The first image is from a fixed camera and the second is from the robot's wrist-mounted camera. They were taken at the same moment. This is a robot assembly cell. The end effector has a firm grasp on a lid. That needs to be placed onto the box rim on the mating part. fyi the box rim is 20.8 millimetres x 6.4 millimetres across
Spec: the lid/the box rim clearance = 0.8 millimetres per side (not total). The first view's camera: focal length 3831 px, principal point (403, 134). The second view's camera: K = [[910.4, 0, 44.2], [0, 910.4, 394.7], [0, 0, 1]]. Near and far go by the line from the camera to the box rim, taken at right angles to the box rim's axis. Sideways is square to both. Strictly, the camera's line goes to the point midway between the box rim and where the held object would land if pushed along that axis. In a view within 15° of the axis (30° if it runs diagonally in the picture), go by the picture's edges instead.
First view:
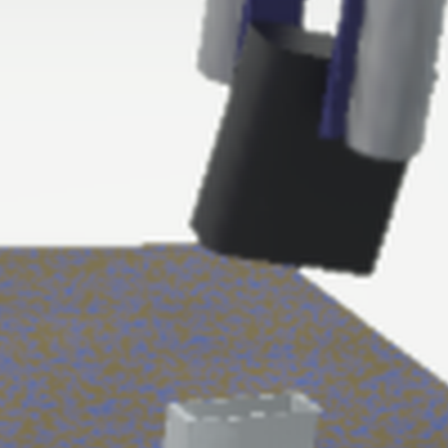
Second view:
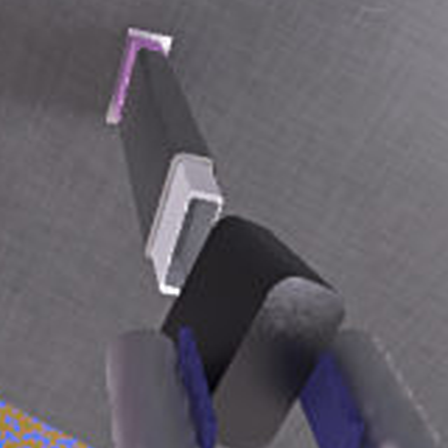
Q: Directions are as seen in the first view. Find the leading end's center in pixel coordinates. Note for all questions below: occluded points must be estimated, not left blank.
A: (281, 251)
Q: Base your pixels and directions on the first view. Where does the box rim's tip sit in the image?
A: (244, 407)
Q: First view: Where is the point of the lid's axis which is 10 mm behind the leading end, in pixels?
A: (302, 183)
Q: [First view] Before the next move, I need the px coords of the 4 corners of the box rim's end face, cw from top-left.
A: (166, 403), (299, 391), (322, 410), (188, 422)
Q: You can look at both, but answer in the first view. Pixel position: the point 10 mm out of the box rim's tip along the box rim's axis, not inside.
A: (254, 338)
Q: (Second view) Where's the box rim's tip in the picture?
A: (190, 245)
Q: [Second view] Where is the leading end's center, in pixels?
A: (214, 293)
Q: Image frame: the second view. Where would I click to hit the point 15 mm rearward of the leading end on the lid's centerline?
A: (240, 328)
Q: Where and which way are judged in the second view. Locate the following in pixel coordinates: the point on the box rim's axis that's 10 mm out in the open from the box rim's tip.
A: (198, 268)
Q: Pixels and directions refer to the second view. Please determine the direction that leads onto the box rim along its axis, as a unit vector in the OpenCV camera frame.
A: [0.00, -0.55, 0.83]
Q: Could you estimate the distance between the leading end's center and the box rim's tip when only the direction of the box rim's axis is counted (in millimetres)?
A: 22.7
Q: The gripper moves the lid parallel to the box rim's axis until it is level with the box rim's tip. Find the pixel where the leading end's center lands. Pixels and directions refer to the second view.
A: (195, 236)
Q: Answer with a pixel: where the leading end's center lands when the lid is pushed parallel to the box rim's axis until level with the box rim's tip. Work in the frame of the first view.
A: (258, 406)
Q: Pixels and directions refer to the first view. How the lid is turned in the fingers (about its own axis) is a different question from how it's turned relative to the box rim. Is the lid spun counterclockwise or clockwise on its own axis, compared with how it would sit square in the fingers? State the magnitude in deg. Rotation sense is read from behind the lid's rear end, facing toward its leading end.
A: 23° clockwise
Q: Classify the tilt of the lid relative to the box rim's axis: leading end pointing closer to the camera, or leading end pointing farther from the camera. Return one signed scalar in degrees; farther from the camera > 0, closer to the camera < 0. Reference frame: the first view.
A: -1
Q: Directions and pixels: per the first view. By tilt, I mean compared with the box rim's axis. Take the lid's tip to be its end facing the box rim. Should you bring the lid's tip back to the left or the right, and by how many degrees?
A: The right, 9°
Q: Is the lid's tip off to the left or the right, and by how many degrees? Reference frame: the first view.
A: The left, 9°
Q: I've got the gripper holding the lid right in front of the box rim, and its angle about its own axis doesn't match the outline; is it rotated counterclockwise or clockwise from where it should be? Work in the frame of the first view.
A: It's rotated 11° clockwise from where it should be.
